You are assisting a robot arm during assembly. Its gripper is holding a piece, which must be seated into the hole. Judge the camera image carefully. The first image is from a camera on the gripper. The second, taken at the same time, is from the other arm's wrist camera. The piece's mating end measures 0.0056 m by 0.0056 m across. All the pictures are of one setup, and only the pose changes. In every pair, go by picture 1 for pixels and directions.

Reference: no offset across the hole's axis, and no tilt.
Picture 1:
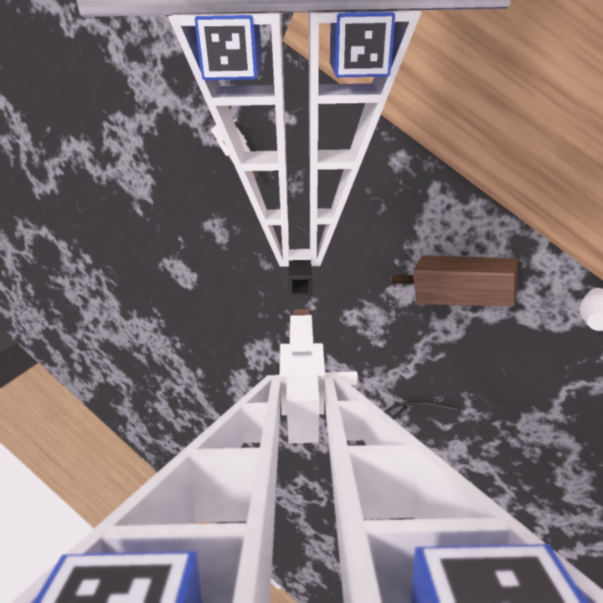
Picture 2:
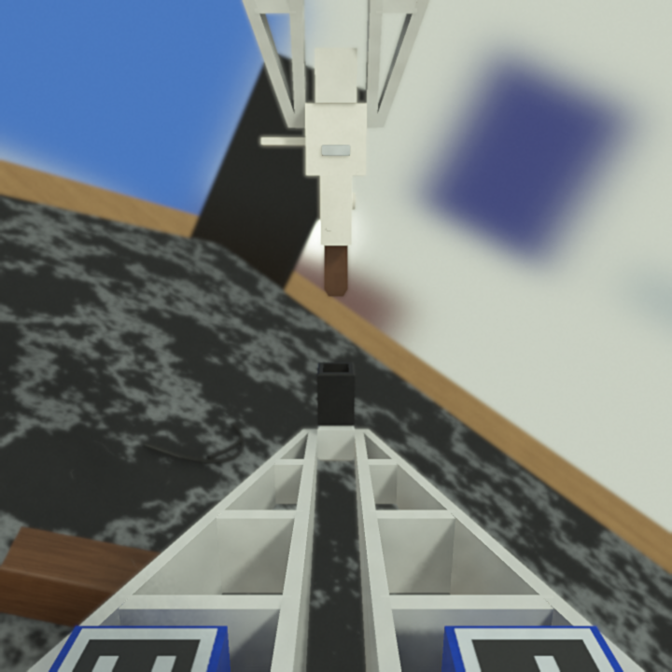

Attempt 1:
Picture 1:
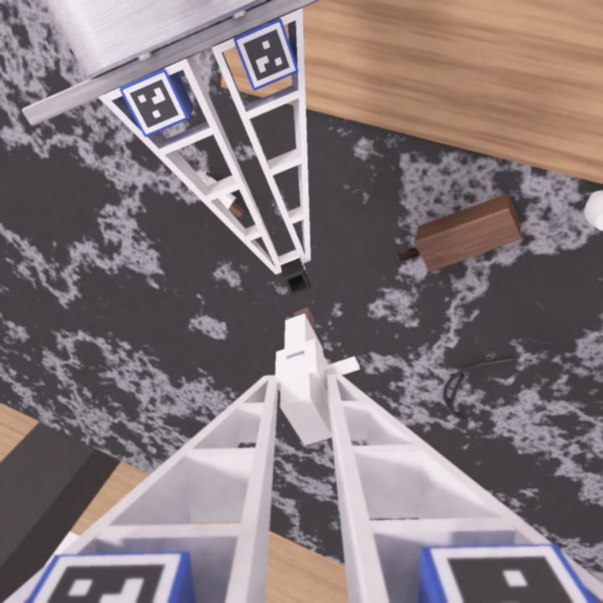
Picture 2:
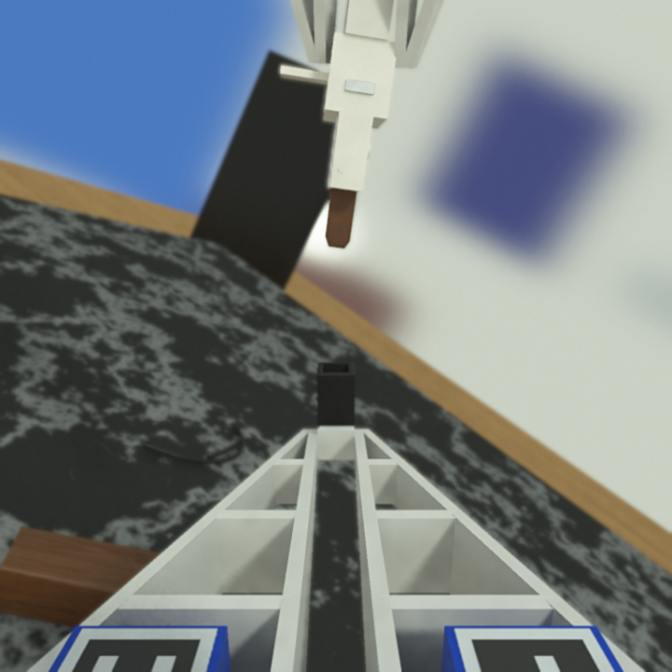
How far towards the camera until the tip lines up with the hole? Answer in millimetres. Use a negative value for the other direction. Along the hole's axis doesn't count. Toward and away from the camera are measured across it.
-3.0
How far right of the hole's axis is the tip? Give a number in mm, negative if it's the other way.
-0.4
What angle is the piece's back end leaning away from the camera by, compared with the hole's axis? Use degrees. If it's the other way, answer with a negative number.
3
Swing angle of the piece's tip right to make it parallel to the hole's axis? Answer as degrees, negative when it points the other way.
-7

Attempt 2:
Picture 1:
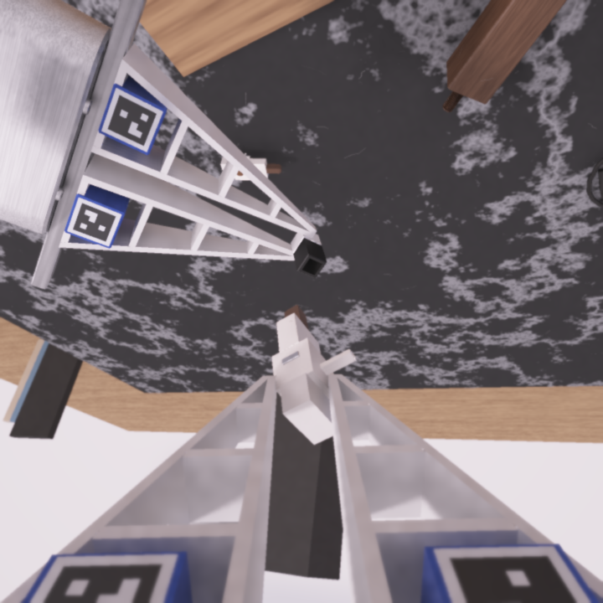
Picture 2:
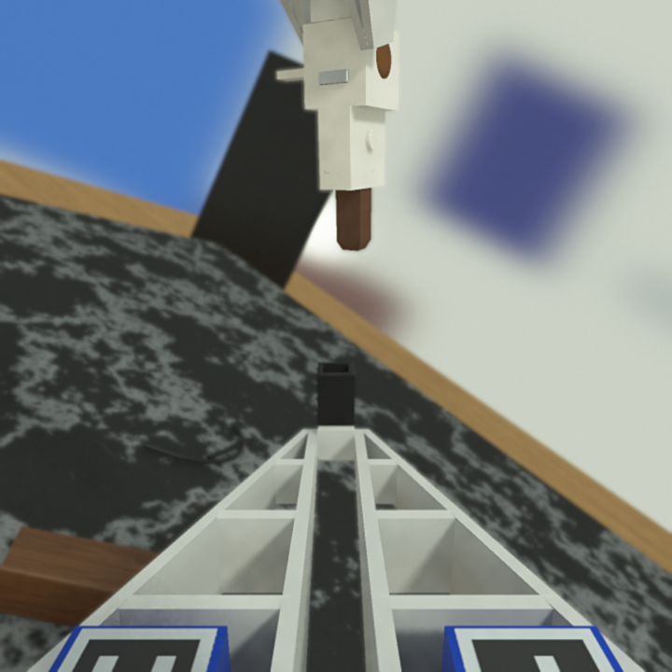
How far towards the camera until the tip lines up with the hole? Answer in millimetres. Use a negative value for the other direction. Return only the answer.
-4.2
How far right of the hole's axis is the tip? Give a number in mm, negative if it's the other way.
-10.4
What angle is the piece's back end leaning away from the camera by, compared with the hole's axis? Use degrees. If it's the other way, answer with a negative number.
-2
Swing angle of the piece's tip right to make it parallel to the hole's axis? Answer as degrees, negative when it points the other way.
-1

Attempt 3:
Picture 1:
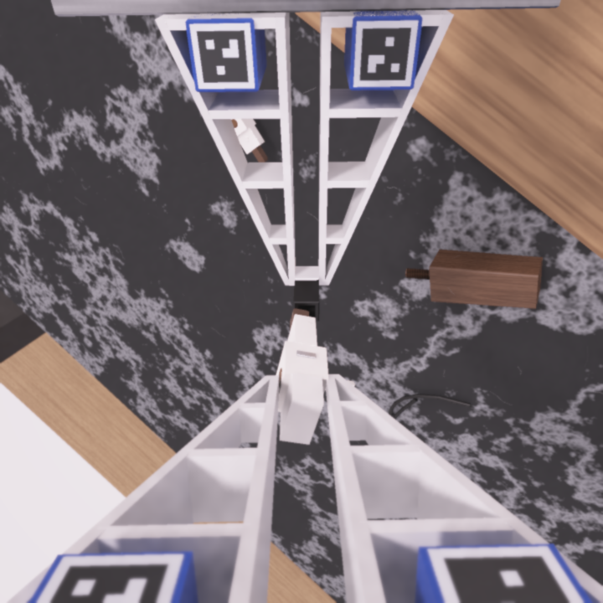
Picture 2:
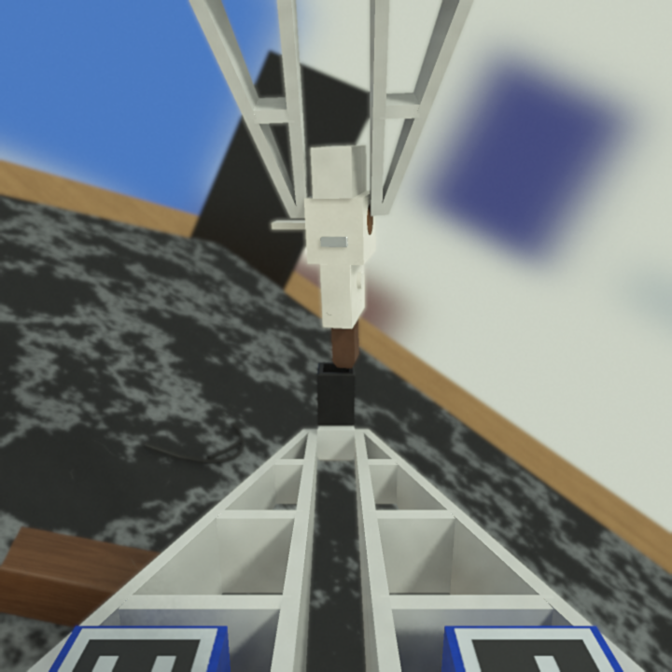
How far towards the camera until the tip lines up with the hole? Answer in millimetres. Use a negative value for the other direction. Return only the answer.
0.1
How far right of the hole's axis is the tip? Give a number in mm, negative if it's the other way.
-2.5
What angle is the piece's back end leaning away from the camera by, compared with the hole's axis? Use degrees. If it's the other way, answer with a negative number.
-4
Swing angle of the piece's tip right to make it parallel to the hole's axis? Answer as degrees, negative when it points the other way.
2

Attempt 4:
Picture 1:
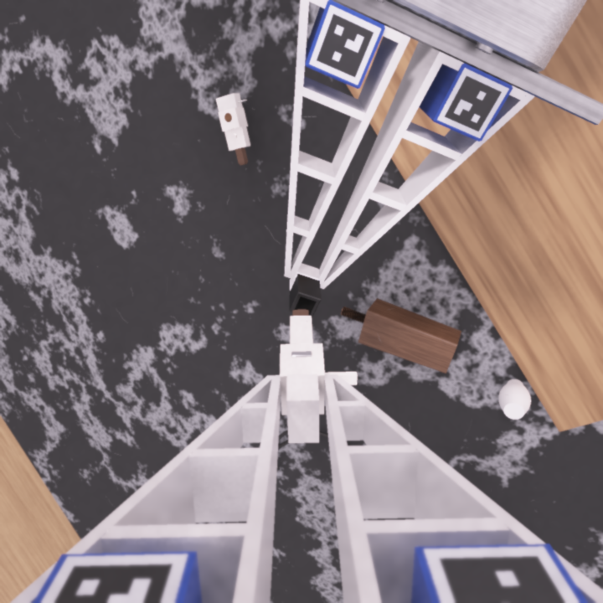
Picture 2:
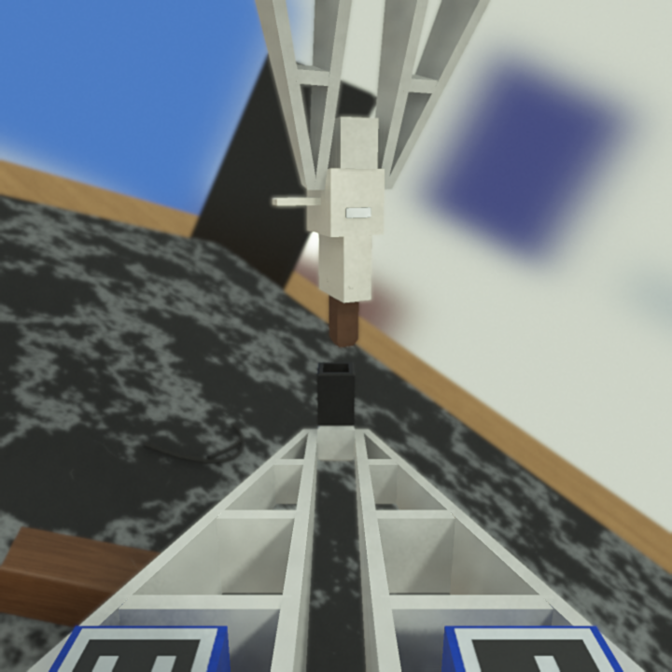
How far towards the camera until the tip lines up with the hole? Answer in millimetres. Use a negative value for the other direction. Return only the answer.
-0.6
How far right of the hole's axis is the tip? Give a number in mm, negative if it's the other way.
-1.8
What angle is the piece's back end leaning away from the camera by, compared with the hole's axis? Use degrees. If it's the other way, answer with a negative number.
0
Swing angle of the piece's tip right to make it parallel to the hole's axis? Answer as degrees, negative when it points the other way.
0
